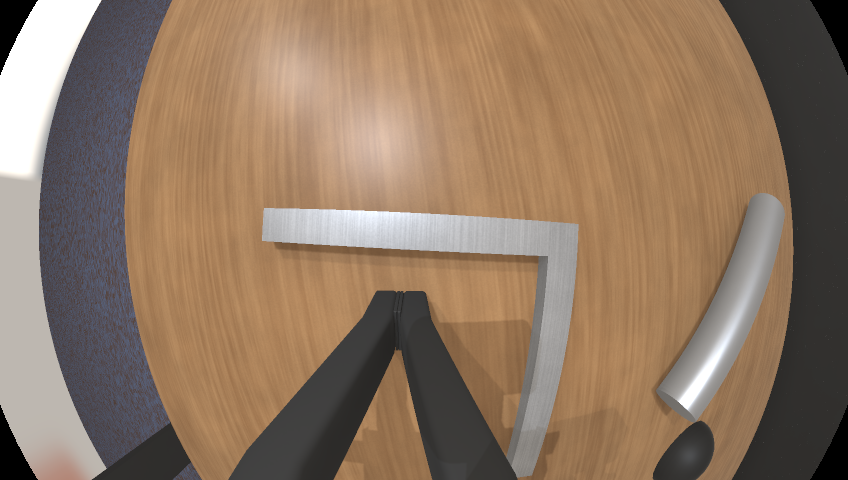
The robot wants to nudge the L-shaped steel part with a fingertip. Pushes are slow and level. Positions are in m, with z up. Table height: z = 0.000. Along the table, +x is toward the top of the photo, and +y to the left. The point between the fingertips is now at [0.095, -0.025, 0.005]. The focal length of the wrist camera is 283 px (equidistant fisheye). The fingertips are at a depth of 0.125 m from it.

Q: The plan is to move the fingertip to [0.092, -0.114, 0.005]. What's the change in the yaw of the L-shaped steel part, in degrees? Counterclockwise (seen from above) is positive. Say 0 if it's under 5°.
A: 0
